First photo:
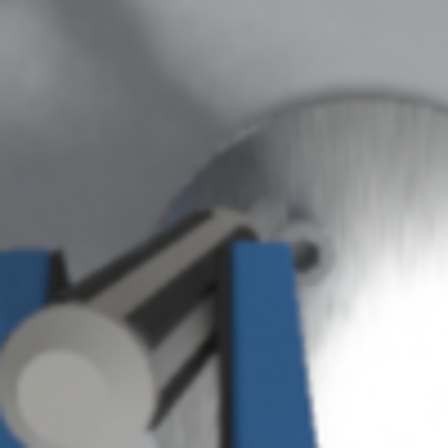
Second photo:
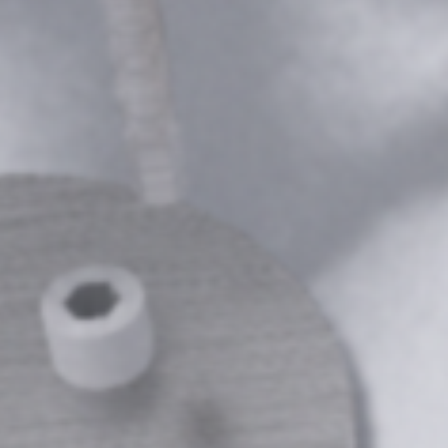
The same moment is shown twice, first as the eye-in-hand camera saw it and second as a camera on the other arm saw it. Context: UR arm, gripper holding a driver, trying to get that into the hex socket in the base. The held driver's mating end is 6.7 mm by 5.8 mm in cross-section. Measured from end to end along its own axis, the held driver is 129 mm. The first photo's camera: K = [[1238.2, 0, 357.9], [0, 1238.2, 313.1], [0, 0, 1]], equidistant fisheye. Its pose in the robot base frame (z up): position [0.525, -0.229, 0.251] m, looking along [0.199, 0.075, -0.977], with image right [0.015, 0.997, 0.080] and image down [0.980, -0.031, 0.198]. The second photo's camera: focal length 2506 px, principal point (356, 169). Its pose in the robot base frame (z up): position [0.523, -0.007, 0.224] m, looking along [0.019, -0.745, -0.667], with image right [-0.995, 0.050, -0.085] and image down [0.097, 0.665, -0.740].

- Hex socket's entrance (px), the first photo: (303, 256)
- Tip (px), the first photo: (272, 213)
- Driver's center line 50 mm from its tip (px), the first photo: (225, 254)
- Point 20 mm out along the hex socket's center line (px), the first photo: (307, 273)
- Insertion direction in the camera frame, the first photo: [-0.08, -0.20, 0.98]
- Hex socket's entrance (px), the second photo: (92, 300)
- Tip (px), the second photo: (161, 193)
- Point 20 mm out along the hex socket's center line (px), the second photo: (65, 178)
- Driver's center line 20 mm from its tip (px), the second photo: (138, 50)
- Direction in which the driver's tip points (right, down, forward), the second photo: [0.09, 0.83, 0.55]
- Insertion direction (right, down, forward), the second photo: [0.08, 0.74, 0.67]
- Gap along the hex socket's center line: 11 mm
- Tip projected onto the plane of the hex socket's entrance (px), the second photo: (174, 259)
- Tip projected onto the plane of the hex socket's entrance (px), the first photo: (271, 206)

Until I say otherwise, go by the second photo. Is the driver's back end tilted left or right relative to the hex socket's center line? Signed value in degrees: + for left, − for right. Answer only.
-1

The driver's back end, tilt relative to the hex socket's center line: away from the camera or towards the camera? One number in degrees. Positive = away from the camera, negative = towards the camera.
8

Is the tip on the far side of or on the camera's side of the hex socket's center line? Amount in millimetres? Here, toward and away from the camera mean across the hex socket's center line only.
Far side, 4 mm

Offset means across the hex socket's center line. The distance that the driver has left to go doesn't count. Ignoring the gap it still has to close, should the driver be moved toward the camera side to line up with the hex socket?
Yes
